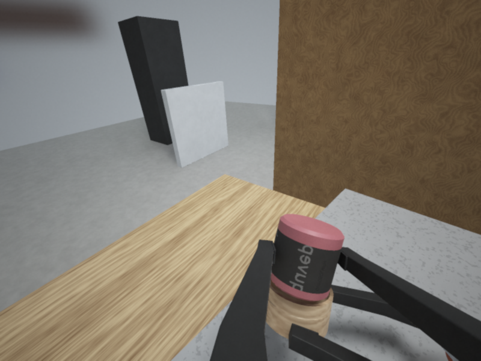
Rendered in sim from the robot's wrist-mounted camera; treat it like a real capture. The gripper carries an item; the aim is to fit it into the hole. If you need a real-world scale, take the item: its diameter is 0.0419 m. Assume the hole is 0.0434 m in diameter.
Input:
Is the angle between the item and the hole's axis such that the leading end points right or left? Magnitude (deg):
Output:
left, 6°
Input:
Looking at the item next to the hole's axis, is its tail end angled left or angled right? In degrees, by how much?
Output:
right, 6°
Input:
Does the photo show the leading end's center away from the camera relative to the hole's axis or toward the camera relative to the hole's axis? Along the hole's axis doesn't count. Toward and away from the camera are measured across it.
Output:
toward
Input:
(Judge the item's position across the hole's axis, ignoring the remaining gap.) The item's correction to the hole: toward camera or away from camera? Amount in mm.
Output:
Away from camera, 8.2 mm.
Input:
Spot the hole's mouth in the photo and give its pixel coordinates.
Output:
(298, 283)
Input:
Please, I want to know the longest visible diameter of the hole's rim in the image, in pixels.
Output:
64 px
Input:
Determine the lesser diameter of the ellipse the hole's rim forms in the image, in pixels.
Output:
32 px
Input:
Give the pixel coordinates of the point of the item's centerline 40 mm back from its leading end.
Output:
(310, 226)
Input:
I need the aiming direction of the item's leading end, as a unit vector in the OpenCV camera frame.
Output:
[-0.21, 0.97, 0.11]
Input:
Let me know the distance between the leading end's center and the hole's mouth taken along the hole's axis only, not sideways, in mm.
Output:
5.3 mm
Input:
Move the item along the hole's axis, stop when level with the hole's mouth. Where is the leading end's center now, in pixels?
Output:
(295, 288)
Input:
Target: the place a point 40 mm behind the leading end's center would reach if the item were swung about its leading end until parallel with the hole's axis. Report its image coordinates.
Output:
(304, 225)
